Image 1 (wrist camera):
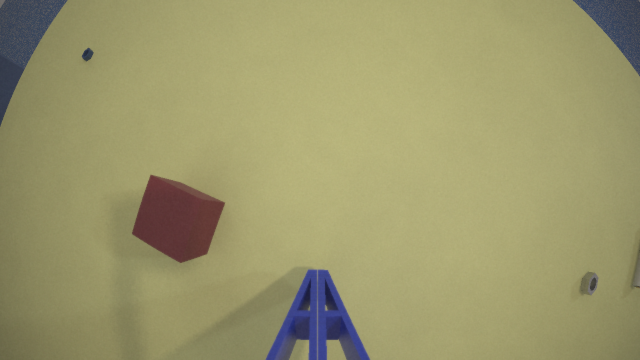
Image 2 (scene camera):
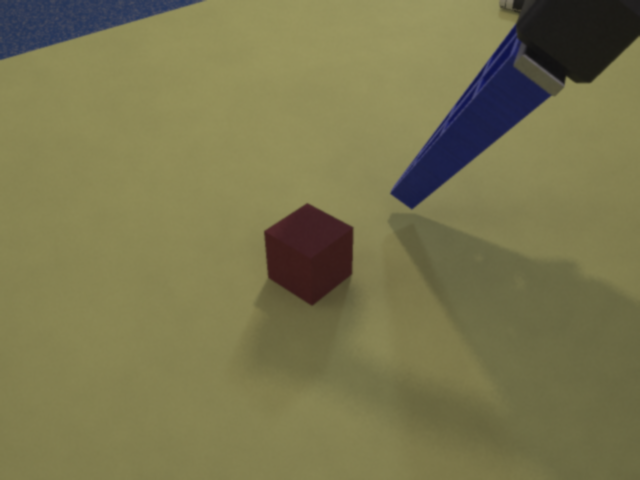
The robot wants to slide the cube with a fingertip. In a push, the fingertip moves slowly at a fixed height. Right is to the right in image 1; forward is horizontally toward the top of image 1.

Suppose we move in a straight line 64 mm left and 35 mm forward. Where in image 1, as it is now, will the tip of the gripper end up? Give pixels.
(189, 204)

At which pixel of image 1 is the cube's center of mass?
(179, 217)

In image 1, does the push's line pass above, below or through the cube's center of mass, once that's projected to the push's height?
Above it

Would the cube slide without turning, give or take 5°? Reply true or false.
false

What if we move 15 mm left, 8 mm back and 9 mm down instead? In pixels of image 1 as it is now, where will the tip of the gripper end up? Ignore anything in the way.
(288, 292)
